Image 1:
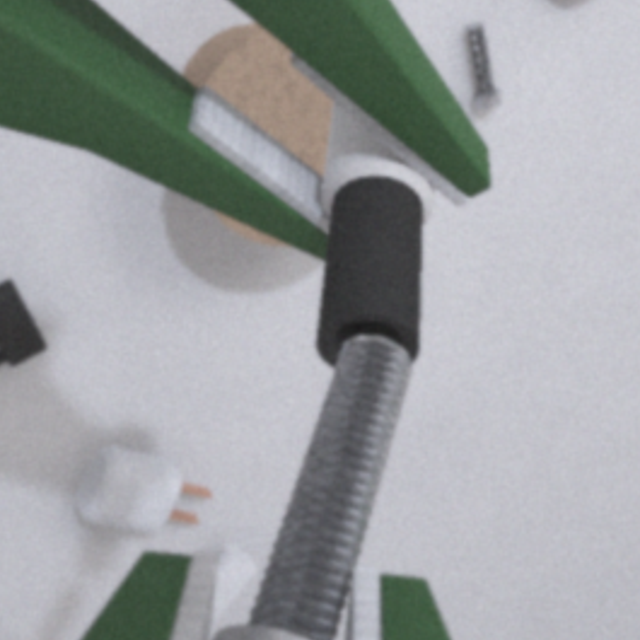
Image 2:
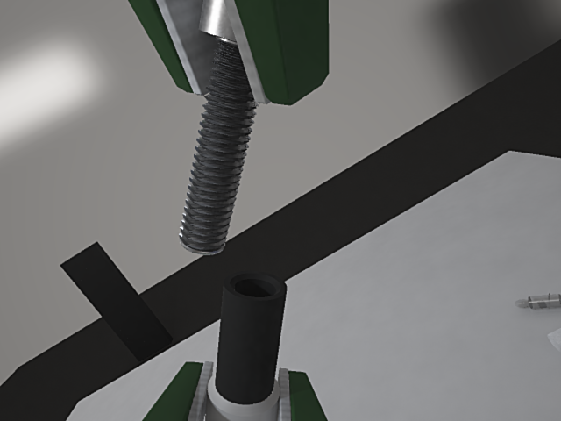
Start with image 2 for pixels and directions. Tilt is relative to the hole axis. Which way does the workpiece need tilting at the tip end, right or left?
Right

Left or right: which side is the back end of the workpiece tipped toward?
Right

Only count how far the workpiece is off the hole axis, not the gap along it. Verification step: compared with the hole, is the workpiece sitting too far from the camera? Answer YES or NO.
NO

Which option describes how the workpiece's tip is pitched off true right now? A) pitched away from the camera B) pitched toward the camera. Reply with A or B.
A

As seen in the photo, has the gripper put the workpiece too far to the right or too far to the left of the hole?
It has put it too far to the left.

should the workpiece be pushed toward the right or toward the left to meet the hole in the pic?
toward the right
